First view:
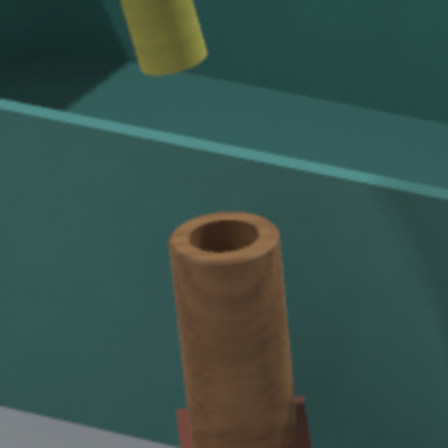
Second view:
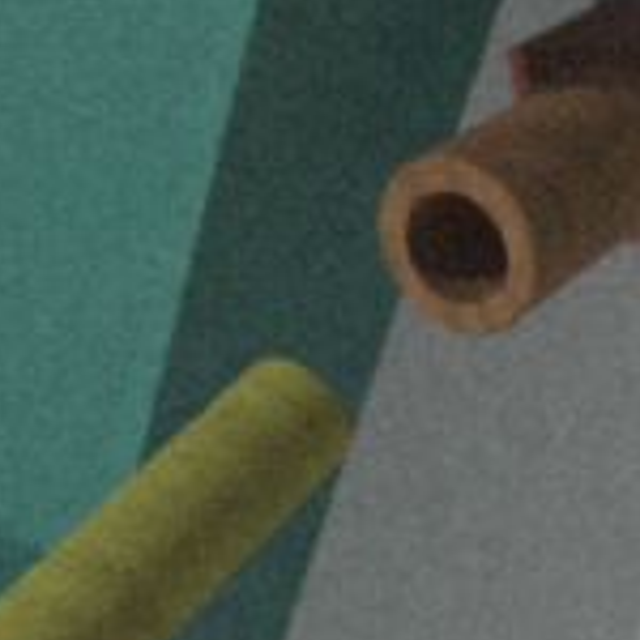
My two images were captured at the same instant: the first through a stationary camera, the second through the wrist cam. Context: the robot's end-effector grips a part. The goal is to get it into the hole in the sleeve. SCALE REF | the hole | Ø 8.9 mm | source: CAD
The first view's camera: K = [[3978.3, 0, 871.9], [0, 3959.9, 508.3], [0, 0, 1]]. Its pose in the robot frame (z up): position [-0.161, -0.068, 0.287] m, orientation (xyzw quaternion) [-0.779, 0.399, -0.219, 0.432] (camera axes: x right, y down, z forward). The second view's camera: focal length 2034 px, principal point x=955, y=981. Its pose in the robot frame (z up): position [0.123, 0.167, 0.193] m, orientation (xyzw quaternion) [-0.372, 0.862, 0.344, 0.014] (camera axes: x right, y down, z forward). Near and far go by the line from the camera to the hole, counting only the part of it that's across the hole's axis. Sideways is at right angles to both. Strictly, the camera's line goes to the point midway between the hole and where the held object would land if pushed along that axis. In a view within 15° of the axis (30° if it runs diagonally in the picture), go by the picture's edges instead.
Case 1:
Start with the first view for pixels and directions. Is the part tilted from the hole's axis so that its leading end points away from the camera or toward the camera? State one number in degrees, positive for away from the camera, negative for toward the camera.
-4.5

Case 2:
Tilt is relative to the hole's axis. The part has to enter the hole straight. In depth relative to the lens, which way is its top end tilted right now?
Away from the lens

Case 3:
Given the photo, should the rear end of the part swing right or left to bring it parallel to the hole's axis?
Right

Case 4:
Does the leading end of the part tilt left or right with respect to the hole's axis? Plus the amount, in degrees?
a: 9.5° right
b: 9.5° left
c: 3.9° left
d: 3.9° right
a

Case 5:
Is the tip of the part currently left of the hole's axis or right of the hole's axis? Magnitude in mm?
Left, 3.9 mm

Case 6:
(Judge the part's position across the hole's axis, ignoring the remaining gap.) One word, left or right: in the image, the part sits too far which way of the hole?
left

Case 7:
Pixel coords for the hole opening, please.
x=223, y=236

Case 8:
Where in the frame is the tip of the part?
x=174, y=60

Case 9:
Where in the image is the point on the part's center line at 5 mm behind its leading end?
x=163, y=24

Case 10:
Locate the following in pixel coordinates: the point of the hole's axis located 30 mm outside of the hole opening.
x=201, y=21

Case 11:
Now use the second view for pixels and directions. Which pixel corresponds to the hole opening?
x=456, y=249

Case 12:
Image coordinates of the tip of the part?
x=297, y=413

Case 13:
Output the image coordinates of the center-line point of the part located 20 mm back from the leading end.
x=129, y=576

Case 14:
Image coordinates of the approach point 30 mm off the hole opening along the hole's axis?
x=246, y=387

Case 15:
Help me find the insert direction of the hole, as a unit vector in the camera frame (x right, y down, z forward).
[0.28, -0.58, 0.76]

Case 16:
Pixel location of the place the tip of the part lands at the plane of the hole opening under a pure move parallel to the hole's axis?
x=461, y=298

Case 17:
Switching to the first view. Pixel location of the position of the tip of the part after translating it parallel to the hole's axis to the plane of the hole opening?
x=192, y=236
